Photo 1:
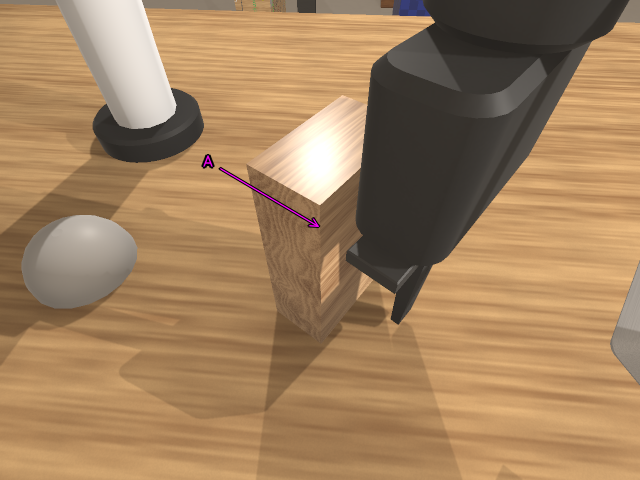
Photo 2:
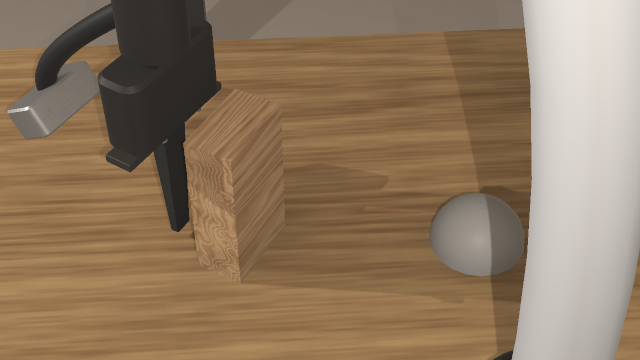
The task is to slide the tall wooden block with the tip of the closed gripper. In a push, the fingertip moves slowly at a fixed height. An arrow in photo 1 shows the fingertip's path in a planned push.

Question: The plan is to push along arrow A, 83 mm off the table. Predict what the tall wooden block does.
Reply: It starts to tip over.
